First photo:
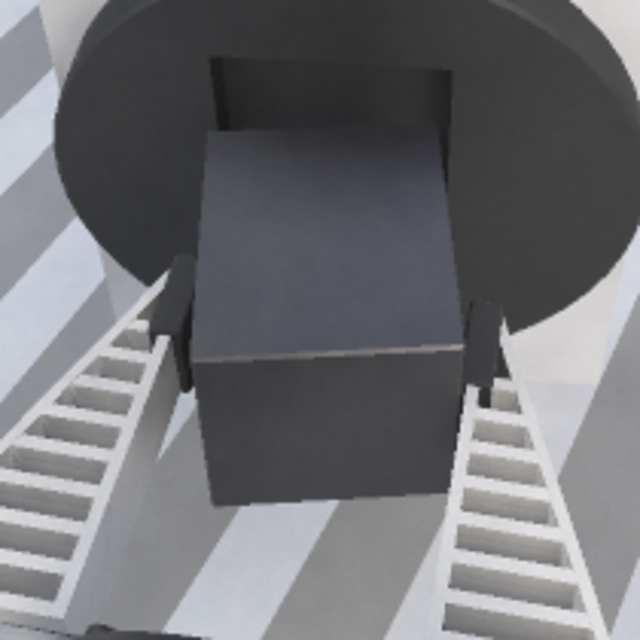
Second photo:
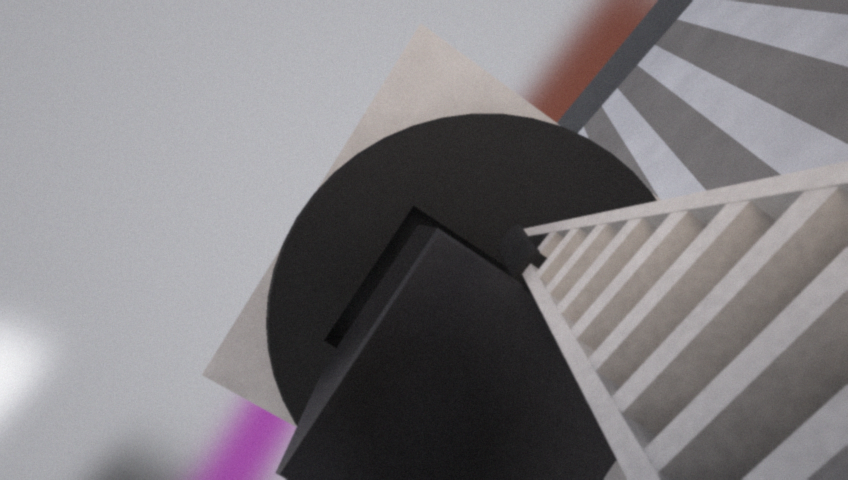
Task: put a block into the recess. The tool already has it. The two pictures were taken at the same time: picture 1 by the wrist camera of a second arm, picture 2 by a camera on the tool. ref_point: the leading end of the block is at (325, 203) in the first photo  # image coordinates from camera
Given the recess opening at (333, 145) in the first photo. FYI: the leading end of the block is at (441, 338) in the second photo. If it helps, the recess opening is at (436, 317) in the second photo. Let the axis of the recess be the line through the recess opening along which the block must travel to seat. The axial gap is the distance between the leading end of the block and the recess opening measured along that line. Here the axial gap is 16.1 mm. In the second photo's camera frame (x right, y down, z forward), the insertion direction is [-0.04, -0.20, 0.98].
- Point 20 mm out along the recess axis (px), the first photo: (322, 218)
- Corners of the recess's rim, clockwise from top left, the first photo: (208, 55), (453, 69), (444, 225), (228, 212)
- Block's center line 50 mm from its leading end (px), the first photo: (330, 412)
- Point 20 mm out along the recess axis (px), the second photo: (441, 344)
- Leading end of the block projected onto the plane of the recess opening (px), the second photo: (437, 317)
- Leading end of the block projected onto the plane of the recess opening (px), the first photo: (334, 146)
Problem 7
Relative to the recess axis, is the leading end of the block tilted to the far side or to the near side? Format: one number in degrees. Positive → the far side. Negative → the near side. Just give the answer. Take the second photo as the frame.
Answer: 8
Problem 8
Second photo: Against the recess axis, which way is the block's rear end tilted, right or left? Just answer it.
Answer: Right
